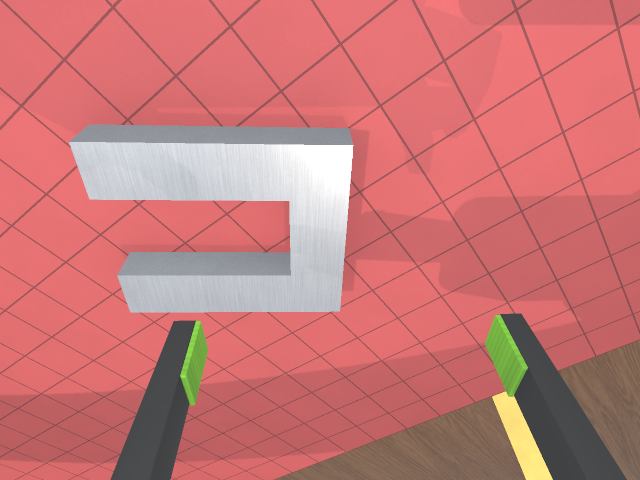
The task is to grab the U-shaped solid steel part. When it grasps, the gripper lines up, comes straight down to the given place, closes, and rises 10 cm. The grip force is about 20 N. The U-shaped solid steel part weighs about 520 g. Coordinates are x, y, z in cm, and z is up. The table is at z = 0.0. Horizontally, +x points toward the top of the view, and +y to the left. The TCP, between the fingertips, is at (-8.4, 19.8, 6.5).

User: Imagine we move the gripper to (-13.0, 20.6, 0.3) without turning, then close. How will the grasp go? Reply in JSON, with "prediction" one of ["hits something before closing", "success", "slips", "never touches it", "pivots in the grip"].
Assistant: {"prediction": "hits something before closing"}
